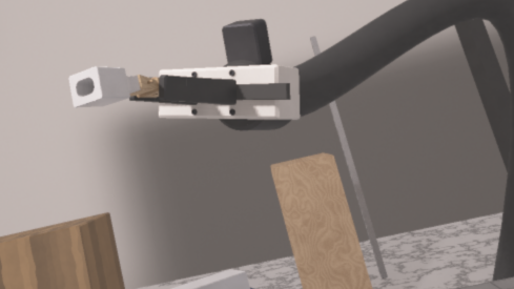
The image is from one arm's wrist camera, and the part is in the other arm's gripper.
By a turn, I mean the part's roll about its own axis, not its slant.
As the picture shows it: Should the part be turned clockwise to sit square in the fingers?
Yes
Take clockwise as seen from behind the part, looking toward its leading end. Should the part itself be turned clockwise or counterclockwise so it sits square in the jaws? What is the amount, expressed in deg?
14° counterclockwise
